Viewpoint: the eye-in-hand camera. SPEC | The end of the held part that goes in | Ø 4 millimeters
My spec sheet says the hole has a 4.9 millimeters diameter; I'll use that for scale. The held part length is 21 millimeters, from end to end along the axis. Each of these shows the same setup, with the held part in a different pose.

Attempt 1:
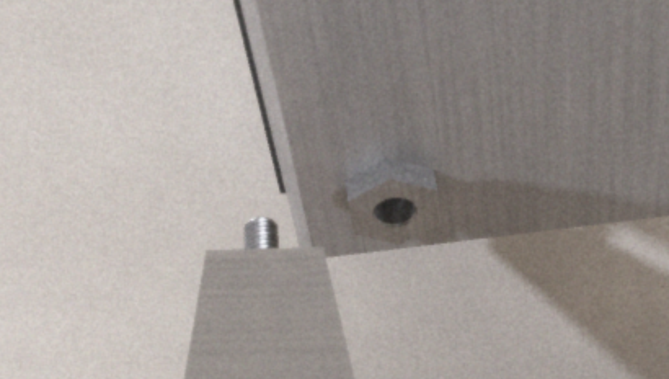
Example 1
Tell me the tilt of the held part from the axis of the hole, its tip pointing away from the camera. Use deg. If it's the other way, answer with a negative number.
3
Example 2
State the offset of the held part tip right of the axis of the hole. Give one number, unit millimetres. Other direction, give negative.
-16
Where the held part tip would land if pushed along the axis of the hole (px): (259, 183)

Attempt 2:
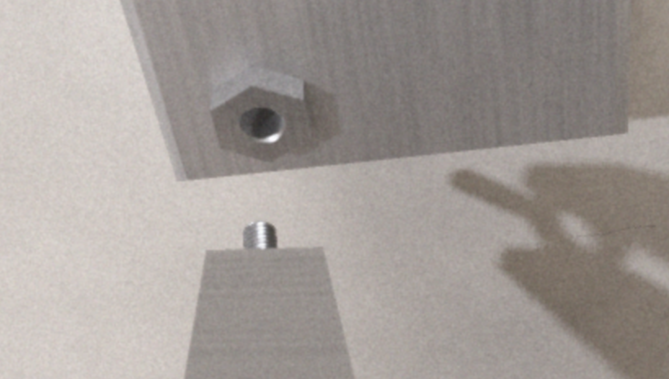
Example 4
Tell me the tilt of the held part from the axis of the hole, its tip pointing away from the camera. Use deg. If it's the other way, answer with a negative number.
4
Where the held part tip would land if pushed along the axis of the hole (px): (260, 184)

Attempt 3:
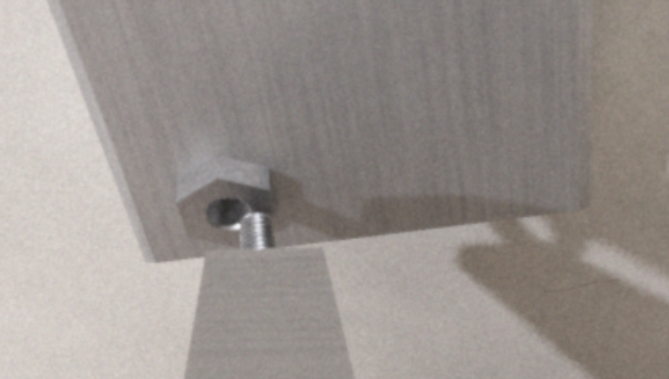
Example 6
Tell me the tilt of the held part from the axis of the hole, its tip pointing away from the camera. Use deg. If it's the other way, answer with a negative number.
-1
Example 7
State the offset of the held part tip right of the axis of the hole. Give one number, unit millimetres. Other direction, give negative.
3
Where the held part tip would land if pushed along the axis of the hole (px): (256, 216)

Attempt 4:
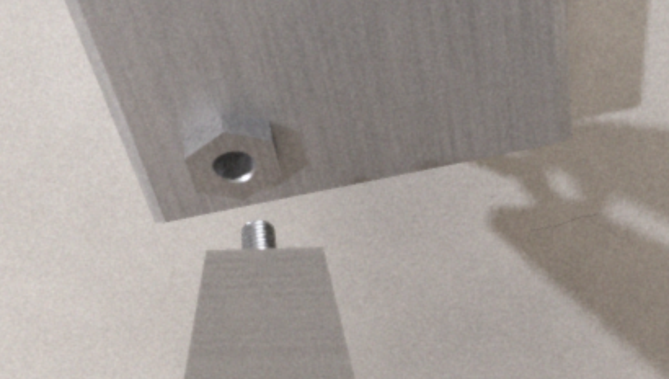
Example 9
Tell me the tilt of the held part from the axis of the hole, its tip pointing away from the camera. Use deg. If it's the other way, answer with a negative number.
5
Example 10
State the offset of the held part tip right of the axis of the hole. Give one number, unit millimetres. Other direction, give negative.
2
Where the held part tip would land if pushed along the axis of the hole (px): (250, 168)

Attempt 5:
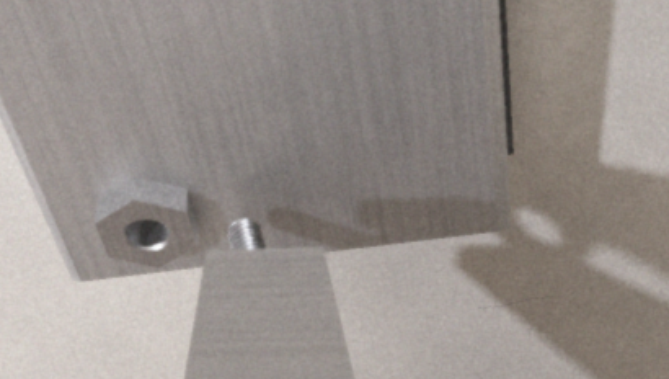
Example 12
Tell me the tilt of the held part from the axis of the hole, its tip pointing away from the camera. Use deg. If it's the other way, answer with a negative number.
4
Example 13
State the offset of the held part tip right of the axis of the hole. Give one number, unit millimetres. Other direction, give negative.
11
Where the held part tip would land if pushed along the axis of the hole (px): (244, 226)

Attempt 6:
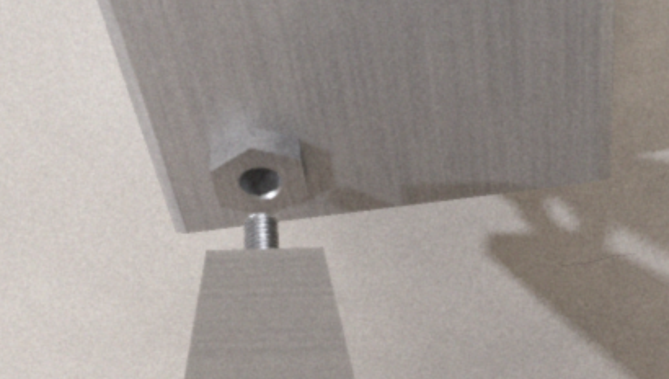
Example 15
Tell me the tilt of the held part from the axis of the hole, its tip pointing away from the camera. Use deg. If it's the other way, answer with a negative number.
0
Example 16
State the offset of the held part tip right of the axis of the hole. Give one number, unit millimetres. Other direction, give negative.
0
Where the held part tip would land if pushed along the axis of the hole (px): (259, 183)

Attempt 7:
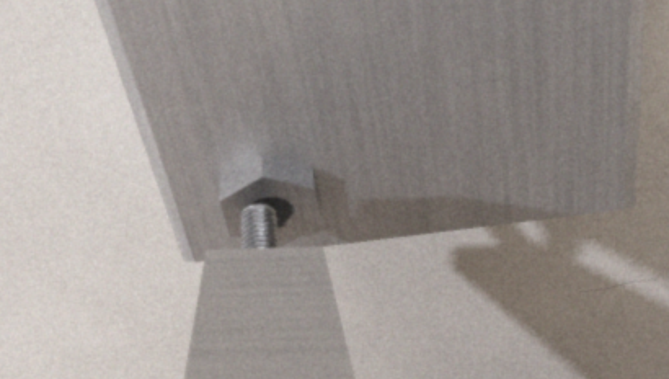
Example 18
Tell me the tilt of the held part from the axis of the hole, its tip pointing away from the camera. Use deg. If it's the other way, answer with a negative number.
-7
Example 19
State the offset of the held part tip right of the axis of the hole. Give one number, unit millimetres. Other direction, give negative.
-1
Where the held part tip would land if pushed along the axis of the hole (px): (258, 210)

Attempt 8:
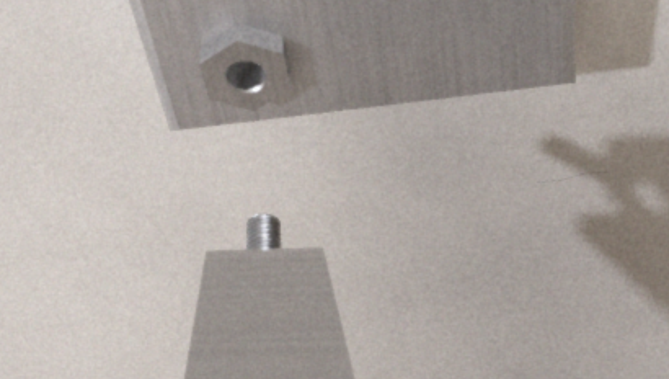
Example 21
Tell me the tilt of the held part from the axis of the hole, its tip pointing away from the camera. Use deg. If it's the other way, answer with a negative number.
0
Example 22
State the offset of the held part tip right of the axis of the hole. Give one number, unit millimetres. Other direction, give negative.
2
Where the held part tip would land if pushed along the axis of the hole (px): (263, 90)
